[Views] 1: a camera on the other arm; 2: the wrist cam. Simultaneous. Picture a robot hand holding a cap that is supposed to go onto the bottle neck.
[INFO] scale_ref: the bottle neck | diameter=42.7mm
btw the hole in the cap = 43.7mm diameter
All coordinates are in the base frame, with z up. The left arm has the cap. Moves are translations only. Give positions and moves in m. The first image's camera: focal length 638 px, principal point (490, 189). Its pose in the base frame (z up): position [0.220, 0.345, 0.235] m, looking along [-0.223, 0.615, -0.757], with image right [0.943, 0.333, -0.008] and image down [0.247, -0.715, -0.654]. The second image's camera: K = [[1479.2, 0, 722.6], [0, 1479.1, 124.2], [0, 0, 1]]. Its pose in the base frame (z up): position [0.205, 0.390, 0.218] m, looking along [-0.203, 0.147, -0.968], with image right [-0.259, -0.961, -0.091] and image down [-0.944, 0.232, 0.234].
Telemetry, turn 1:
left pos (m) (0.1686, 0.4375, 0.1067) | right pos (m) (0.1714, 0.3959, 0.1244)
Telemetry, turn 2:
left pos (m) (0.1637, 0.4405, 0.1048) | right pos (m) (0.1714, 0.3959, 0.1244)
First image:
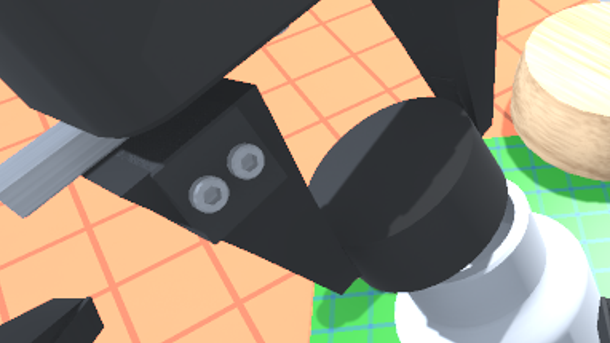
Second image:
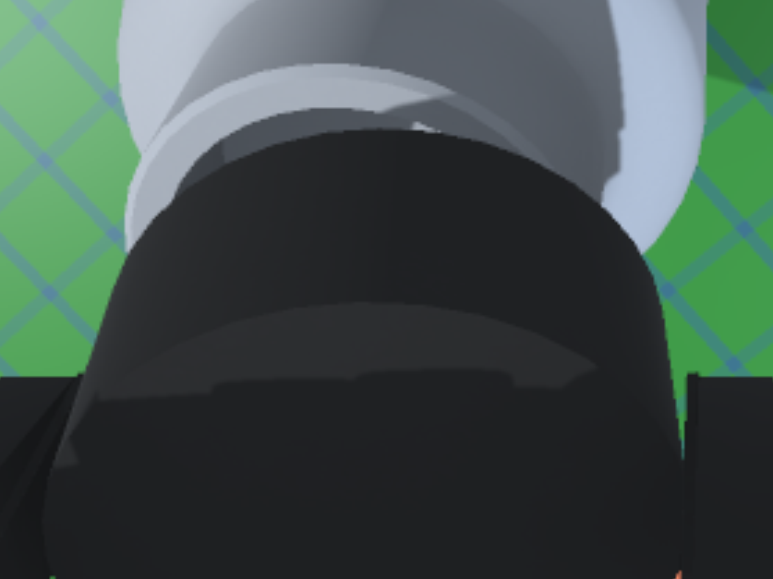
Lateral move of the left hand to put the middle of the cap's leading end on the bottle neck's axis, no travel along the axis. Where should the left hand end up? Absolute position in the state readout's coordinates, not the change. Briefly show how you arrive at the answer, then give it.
Now at (0.1637, 0.4405, 0.1048)
Move by (0.0051, 0.0025, 0.0018)
x: 0.1637 + 0.0051 = 0.1688
y: 0.4405 + 0.0025 = 0.4430
z: 0.1048 + 0.0018 = 0.1066
Answer: (0.1688, 0.4430, 0.1066)
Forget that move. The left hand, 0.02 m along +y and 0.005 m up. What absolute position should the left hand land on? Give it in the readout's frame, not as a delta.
(0.1637, 0.4605, 0.1098)
